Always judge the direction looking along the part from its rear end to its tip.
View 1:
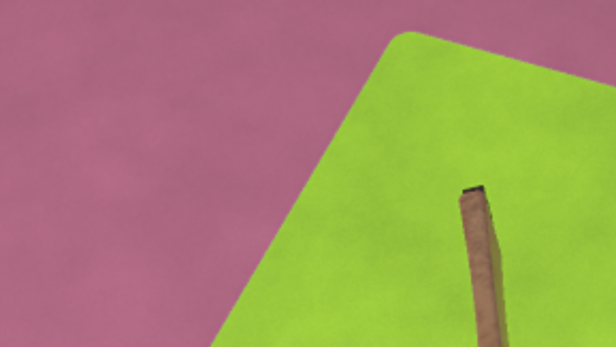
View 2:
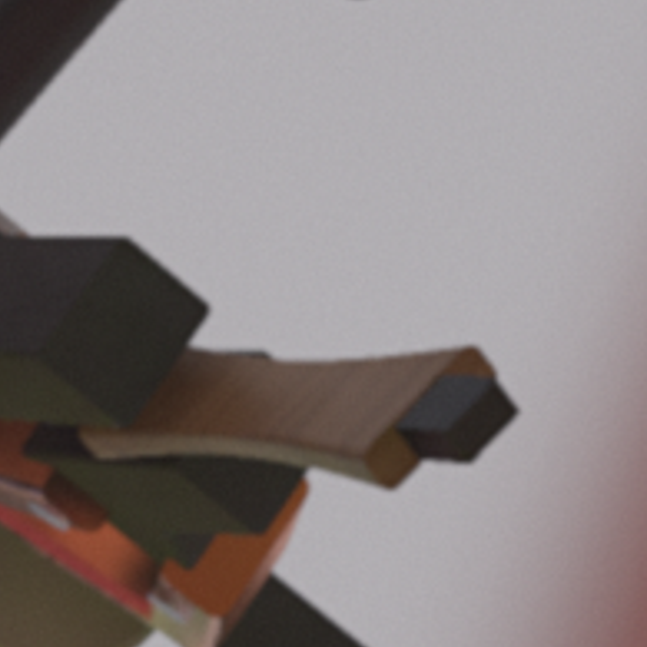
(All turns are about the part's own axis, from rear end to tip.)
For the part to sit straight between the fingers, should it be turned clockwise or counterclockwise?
clockwise
